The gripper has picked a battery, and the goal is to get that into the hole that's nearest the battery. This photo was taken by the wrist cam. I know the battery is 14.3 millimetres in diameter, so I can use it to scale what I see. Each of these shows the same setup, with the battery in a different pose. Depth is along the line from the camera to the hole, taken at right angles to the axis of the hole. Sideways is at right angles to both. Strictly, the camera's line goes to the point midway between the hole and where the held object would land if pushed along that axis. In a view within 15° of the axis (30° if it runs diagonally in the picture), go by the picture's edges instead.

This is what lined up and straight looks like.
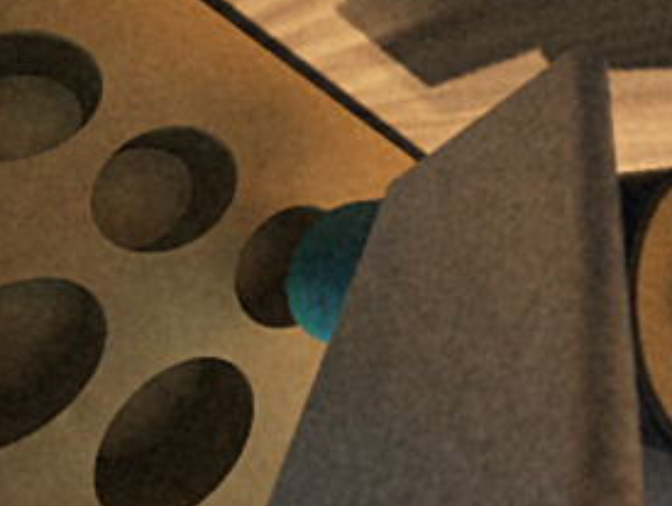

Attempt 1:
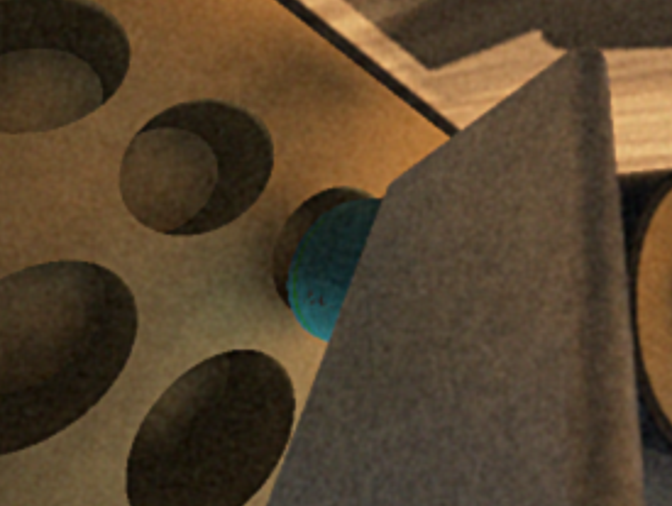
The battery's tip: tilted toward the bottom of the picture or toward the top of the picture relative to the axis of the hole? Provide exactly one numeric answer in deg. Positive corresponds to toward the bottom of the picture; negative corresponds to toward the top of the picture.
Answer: 0
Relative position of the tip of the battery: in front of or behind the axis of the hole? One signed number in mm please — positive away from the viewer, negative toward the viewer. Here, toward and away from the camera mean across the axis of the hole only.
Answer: -0.8
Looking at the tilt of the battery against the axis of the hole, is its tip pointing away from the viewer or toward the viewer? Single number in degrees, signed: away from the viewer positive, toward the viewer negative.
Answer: 0
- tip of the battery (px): [353, 267]
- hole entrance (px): [337, 249]

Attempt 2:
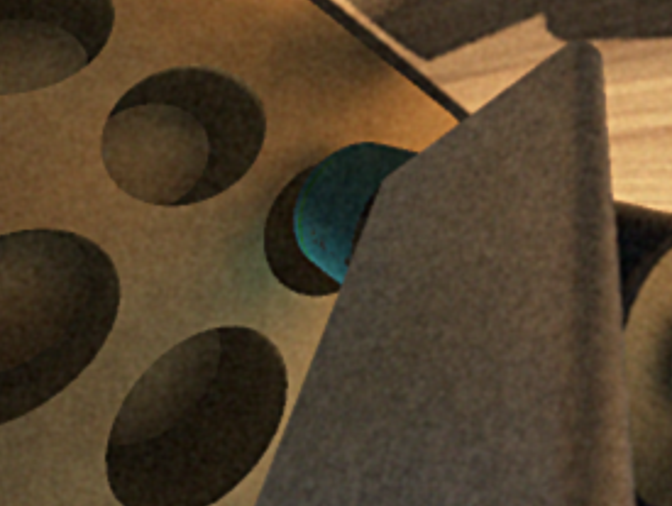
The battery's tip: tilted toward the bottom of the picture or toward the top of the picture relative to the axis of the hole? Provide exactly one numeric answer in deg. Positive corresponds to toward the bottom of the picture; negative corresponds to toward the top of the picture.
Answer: -11
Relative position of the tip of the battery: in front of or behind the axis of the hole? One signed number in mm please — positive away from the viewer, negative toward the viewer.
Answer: 1.4
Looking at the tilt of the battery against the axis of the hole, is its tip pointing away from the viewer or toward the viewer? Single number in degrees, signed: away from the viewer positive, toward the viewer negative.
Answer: 1
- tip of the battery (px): [357, 203]
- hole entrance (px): [332, 224]
